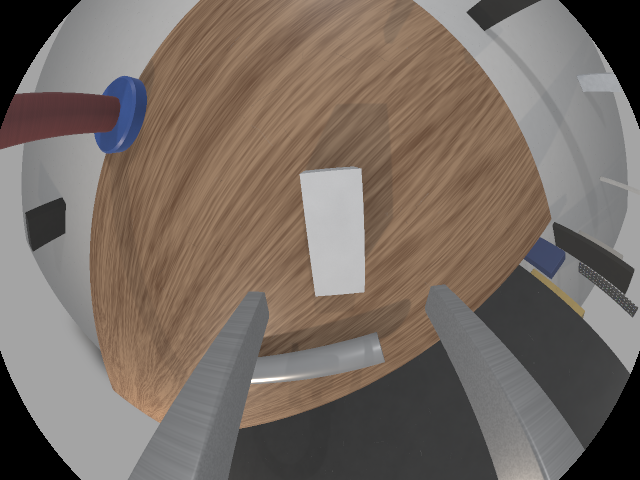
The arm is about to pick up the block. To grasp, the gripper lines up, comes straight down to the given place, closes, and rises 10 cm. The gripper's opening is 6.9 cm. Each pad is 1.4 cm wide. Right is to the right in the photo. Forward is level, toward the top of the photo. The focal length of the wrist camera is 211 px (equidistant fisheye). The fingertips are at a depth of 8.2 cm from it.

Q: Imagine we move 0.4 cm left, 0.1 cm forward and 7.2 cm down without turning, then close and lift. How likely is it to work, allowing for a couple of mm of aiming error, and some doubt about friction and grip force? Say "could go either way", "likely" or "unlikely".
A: could go either way
